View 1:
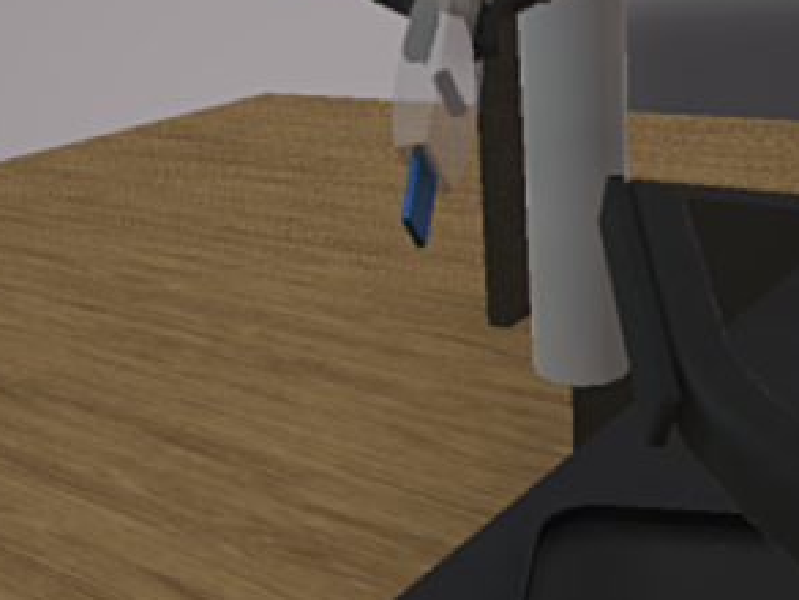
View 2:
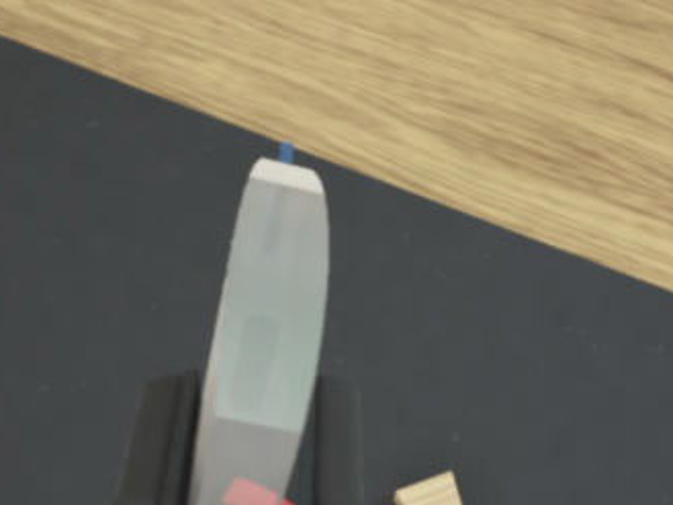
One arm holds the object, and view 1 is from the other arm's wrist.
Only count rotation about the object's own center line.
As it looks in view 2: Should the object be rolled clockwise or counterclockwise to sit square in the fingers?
counterclockwise
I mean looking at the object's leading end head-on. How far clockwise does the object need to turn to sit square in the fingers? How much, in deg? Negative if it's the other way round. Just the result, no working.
14
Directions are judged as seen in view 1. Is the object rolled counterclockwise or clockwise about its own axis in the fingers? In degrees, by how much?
14° counterclockwise
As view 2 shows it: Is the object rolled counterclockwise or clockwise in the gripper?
clockwise
